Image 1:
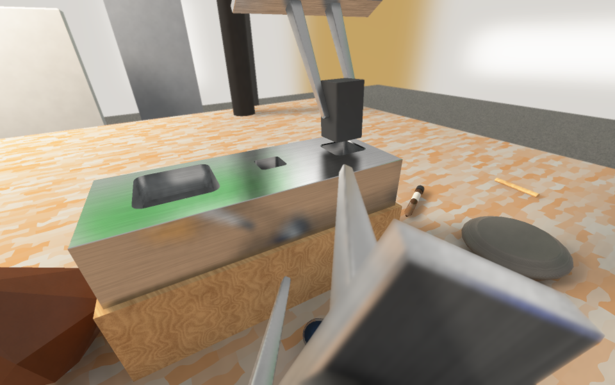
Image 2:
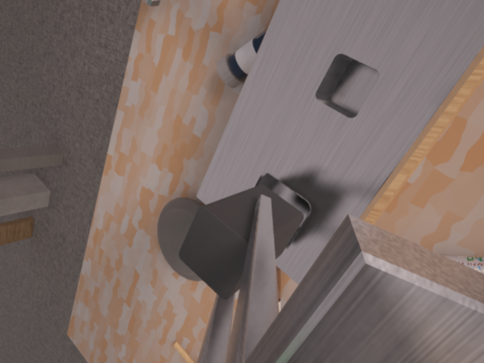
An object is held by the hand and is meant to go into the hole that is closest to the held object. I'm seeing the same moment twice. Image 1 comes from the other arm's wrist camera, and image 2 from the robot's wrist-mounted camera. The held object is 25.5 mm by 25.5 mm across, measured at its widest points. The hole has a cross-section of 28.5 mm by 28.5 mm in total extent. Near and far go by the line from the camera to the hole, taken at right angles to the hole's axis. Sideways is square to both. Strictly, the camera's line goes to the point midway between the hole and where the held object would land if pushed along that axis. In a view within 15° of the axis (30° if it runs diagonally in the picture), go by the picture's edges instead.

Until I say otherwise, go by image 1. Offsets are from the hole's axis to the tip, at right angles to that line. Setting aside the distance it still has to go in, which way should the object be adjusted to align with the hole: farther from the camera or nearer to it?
Nearer
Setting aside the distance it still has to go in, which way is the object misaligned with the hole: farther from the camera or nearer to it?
Farther
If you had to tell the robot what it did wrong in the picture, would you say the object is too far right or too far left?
I'd say it's too far left.
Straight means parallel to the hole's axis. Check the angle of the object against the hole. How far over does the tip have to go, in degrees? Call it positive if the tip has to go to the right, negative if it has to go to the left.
-2°
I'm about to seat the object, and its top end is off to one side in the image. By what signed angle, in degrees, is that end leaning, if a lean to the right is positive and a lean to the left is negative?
-2°
